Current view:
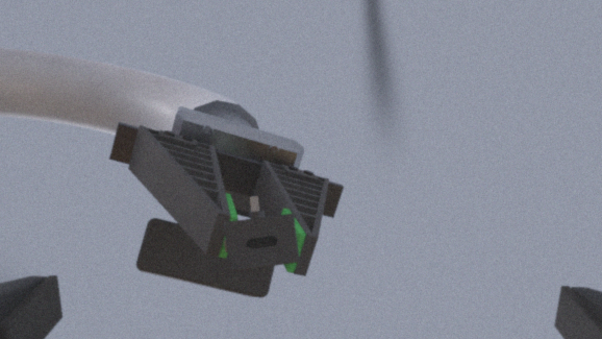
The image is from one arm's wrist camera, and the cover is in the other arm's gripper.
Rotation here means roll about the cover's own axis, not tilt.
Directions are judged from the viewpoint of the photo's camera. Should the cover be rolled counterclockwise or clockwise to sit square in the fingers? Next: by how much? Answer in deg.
21° clockwise

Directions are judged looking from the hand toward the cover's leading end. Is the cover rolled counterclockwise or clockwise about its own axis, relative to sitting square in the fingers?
Clockwise

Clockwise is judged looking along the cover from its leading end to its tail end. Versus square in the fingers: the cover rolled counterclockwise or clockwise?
Counterclockwise
